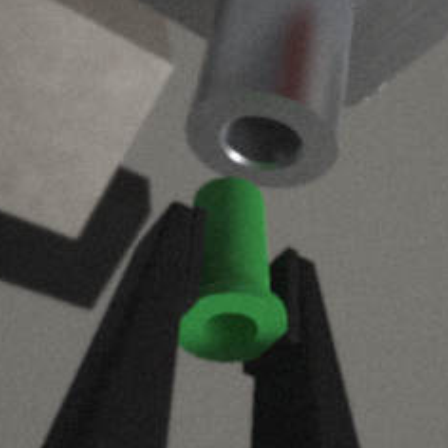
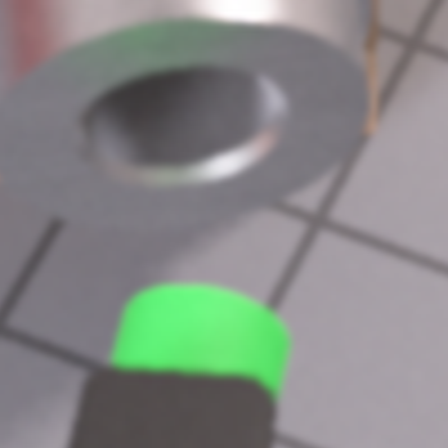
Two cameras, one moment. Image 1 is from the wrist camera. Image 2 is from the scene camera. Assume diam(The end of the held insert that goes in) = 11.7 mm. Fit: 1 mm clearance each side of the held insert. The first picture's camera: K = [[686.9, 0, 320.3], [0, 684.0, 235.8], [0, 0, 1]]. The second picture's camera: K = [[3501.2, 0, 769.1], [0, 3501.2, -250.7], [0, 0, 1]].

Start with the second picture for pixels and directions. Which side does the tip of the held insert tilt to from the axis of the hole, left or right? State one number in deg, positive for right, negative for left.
18
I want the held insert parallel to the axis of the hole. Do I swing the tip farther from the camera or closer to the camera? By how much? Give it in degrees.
Closer, 2°
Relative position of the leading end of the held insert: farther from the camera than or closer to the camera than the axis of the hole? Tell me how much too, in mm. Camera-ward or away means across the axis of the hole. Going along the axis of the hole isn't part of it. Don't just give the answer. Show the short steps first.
The second picture: tip at [207, 331], hole at [180, 126]
The first picture: tip at [228, 204], hole at [261, 144]
Let g be the gap along the axis, d the offset away from the second picture's camera, and s the offset to the right in the second picture
s ≈ 0.0 mm
In the second picture it looks 14.4 mm out along the axis: 0.84 g + 0.54 d = 14.4
In the first picture it looks -3.5 mm across the axis (right is positive): -0.92 d - 0.4 s = -3.5
Solving: g = 14.7 mm, d = 3.8 mm
So: Farther, 3.8 mm
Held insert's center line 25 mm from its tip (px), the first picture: [230, 323]
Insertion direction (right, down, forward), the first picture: [0.10, -0.86, 0.51]
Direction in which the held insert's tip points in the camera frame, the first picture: [-0.10, -0.71, 0.70]
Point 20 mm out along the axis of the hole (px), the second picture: [212, 372]
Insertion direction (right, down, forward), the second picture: [-0.21, -0.77, 0.60]
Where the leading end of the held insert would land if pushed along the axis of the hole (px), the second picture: [184, 154]
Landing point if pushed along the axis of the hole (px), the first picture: [243, 135]
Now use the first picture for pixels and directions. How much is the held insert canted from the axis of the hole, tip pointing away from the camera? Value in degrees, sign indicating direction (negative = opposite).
16
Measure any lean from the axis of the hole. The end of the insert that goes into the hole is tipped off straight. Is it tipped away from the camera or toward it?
away
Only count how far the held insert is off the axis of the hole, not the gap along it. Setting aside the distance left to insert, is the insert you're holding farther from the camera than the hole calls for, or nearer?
Nearer
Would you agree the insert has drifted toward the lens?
Yes
